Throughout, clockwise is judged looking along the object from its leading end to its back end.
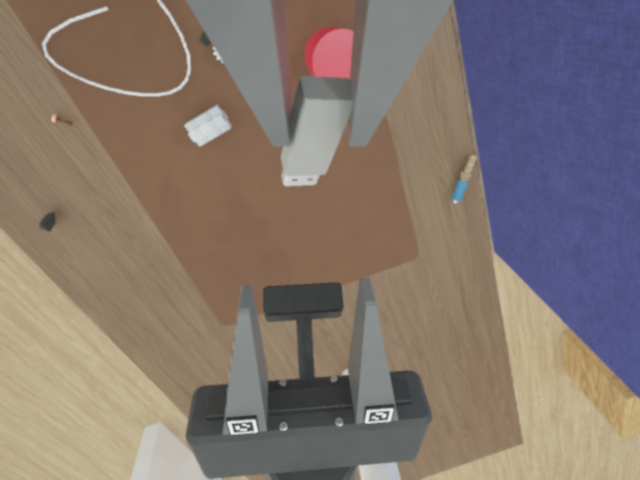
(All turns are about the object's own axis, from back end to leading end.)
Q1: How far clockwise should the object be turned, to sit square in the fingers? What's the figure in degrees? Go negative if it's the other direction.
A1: -12
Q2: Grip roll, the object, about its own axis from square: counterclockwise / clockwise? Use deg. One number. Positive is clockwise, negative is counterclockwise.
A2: 12
